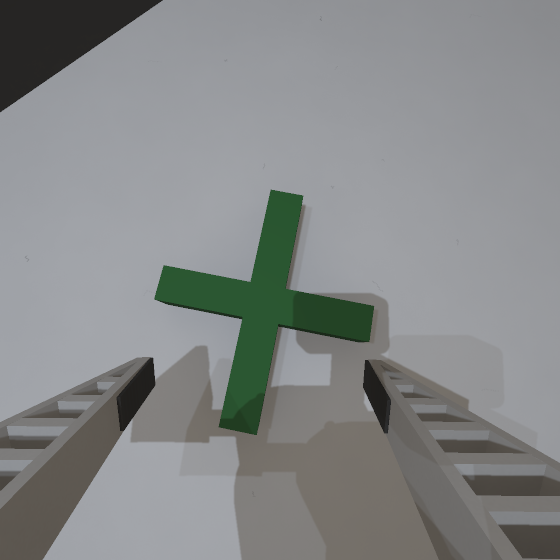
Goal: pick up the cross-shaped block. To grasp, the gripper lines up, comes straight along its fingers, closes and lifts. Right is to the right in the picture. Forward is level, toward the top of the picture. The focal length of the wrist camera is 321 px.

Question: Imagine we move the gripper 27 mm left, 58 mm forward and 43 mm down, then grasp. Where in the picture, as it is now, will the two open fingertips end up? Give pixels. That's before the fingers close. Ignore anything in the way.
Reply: [143, 258] and [289, 259]

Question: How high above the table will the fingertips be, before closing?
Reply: 26 mm

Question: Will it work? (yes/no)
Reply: no
